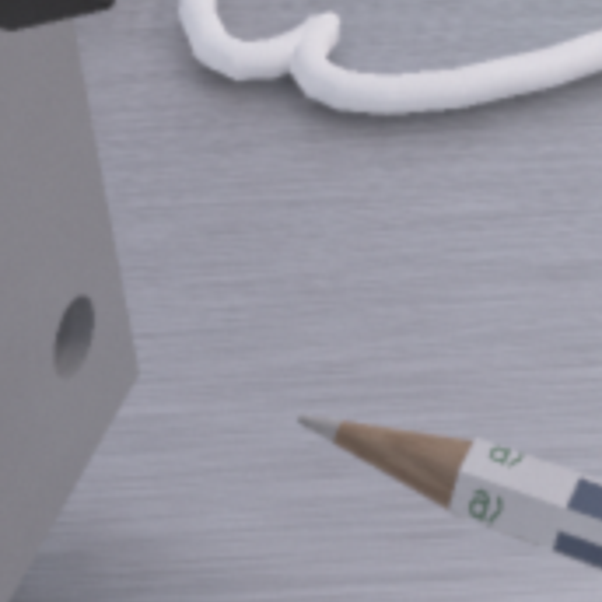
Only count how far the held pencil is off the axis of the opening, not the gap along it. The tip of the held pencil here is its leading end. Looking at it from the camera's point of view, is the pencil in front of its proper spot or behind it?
behind
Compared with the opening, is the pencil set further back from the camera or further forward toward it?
Further back
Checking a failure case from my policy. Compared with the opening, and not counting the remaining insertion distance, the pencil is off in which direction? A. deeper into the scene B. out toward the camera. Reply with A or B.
A
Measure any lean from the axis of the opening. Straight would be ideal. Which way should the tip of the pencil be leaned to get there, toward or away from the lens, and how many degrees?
Toward the lens, 3°
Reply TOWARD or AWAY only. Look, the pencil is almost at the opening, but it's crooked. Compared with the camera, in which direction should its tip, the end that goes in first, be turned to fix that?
TOWARD
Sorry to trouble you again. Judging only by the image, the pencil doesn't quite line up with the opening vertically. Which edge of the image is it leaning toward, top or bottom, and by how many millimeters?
Bottom, 2.2 mm
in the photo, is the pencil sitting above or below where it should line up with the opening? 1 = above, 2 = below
2
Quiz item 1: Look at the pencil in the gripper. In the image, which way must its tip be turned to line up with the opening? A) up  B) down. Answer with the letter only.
B
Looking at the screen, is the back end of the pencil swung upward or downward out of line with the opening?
downward
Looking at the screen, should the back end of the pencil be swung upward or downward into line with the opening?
upward
